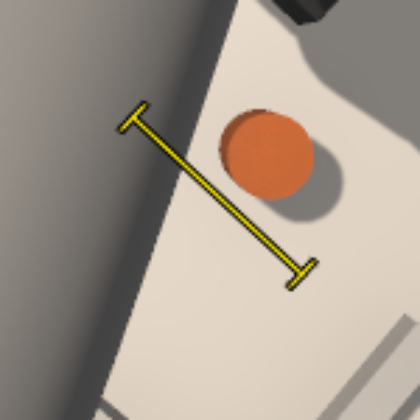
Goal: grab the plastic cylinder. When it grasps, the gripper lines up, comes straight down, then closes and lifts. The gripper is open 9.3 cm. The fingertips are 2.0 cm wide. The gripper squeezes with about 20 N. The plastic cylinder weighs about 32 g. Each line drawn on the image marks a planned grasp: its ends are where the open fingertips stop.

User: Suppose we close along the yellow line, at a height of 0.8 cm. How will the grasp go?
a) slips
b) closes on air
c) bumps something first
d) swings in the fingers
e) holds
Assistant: a
